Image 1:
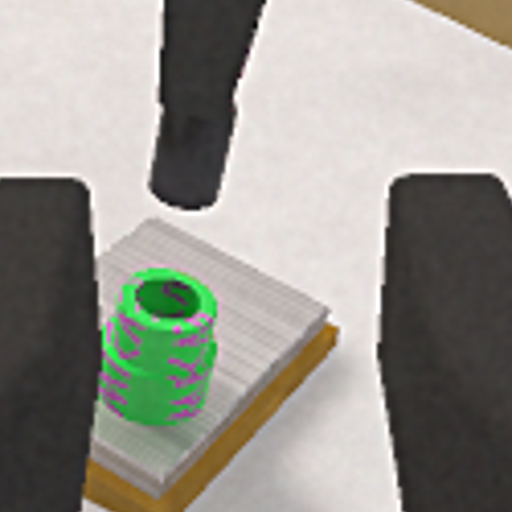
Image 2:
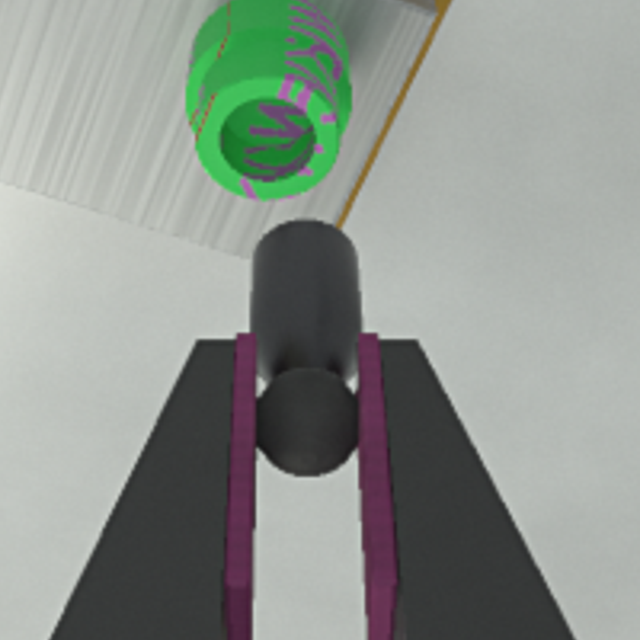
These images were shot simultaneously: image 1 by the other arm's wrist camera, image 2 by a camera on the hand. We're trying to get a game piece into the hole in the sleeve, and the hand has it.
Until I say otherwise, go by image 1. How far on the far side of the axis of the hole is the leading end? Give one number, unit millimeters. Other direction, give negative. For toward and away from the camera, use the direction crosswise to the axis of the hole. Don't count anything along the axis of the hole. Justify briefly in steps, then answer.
Image 1: leading end at (183, 191), hole at (168, 298)
Image 2: leading end at (305, 262), hole at (267, 140)
Let g be the gap along the axis, d the offset away from image 1's camera, and s the offset to the right in image 1
s ≈ -1.4 mm
In image 1 it looks 20.3 mm out along the axis: 0.79 g + 0.62 d = 20.3
In image 2 it looks 5.1 mm across the axis (right is positive): -0.99 d - 0.11 s = 5.1
Solving: g = 29.6 mm, d = -5.0 mm
Final answer: -5.0

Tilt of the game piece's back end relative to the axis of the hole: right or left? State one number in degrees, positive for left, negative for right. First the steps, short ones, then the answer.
Leading end at (183, 191)
10 mm back along its center line: (192, 145)
If it were straight, that would be at (192, 145)
The difference has a component of 0.0 px left
At about 5.46 px/mm, that's 0.0 / 5.46 = 0.0 mm
Its back end leans asin(0.0 / 10) = 0° that way
Final answer: 0

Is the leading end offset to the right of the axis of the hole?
No
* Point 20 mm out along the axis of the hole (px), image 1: (184, 219)
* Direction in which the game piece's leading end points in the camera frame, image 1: [-0.18, 0.77, 0.61]
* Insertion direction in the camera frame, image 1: [-0.18, 0.77, 0.61]
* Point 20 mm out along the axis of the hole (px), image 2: (265, 214)
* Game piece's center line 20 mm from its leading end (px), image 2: (306, 358)
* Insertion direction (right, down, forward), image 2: [0.00, -0.62, 0.78]
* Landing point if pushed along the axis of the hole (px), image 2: (303, 146)
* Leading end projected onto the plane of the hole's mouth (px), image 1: (158, 312)
